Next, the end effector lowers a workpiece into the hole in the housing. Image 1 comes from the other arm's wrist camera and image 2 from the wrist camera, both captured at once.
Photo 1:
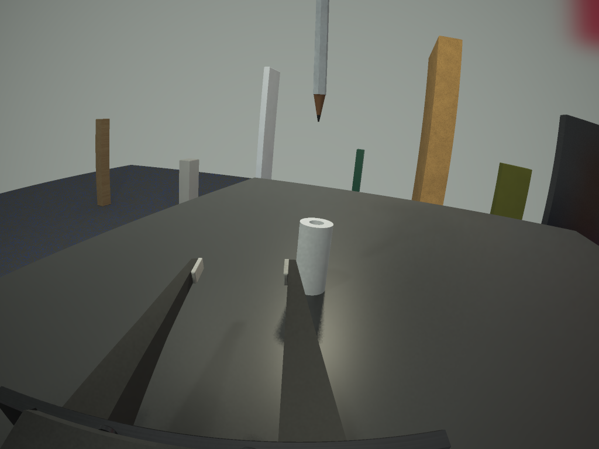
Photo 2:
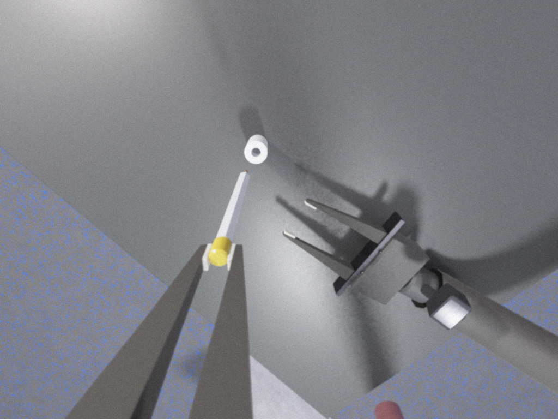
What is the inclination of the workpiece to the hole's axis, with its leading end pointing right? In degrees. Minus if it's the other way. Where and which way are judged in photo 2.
1

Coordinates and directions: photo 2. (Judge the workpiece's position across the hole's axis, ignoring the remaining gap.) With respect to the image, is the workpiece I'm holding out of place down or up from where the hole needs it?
down

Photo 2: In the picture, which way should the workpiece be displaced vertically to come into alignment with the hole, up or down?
Up

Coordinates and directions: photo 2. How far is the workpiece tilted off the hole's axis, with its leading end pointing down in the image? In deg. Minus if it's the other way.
-3
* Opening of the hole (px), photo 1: (316, 222)
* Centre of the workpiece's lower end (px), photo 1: (318, 121)
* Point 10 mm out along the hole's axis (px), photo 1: (318, 208)
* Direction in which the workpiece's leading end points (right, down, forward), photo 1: [-0.03, 0.95, 0.30]
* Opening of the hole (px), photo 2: (255, 152)
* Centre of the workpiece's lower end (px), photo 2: (246, 170)
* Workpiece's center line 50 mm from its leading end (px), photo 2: (240, 190)
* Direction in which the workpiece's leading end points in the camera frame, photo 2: [0.00, -0.38, 0.92]
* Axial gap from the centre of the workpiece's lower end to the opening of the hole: 69.0 mm
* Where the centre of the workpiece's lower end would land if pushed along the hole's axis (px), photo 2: (251, 155)
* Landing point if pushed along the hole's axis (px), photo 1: (308, 221)
